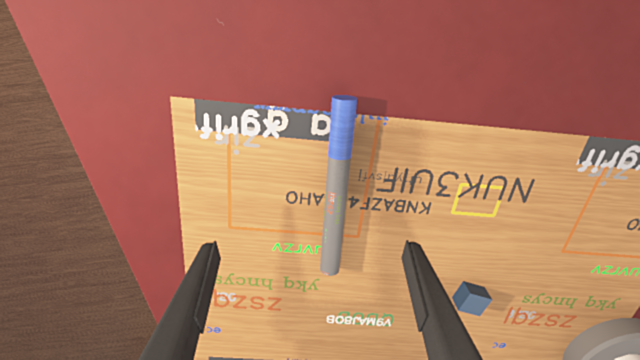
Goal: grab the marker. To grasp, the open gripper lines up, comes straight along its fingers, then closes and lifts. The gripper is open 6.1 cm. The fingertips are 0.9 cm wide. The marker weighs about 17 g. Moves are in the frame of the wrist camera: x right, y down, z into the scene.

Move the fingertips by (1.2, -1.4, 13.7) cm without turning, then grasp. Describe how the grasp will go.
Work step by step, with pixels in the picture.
Open fingertips: (289, 192) and (374, 192)
Their height above the table: 1.0 cm
Way in: clear.
The fingers overlap it by 0.8 cm from their tips.
Width at the pads: 1.5 cm
Once gripped, the pads press on it about 5° from head-on.
Weight: about 17 g
Center of mass: (336, 193)
The pads can hold that.
Answer: It's held firmly, and lifts cleanly.

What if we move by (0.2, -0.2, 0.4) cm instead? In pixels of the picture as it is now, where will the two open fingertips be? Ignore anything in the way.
(228, 240) and (407, 240)

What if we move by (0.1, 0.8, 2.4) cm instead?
(238, 257) and (391, 257)
